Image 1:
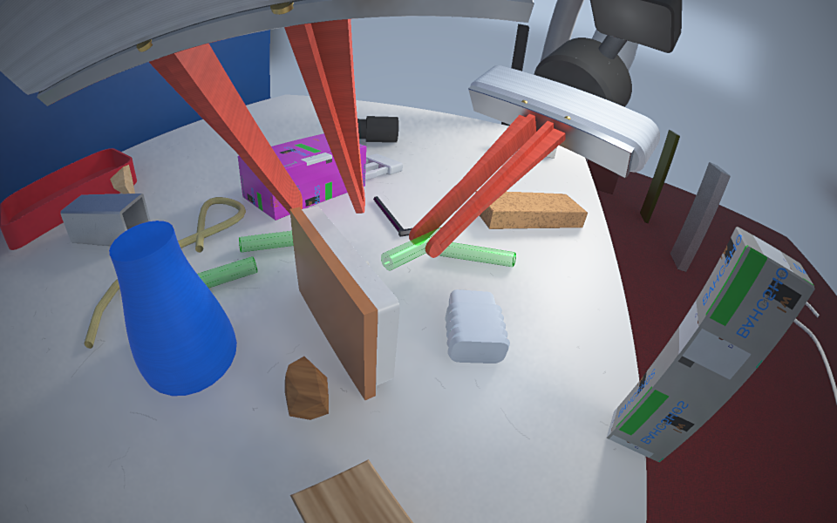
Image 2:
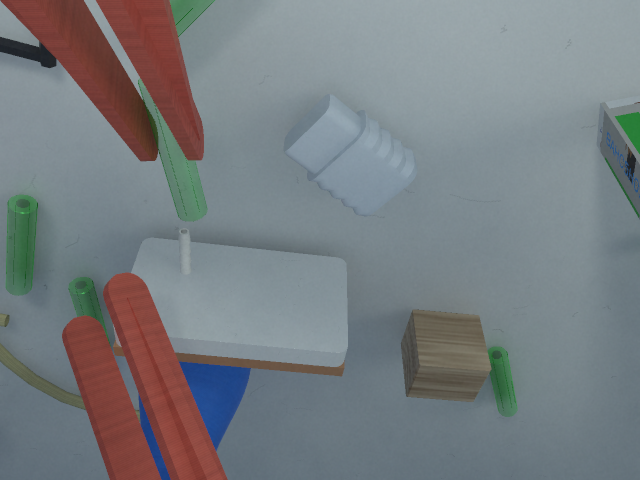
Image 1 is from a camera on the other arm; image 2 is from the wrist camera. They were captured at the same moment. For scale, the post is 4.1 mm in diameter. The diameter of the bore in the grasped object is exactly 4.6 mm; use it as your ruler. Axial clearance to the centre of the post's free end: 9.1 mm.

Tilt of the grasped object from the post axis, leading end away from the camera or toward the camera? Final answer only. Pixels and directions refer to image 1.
toward
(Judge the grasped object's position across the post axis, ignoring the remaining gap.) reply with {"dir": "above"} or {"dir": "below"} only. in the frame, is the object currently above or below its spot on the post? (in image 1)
{"dir": "below"}
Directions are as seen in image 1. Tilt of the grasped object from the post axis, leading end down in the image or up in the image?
down
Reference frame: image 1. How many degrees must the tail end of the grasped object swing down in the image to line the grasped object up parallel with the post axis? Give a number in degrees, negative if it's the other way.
7.4
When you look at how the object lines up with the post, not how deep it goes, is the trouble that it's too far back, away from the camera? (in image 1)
No
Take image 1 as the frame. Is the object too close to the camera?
Yes.
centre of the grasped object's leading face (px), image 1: [386, 262]
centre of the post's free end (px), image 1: [367, 263]
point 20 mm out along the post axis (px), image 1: [401, 253]
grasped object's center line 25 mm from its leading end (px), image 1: [421, 245]
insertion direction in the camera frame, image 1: [-0.83, 0.26, -0.50]
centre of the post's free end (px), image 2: [184, 231]
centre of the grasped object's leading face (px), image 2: [192, 212]
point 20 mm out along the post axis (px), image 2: [182, 184]
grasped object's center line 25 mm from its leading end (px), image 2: [175, 148]
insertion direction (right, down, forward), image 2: [-0.13, 0.72, 0.68]
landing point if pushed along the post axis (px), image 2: [193, 232]
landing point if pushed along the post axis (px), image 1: [370, 266]
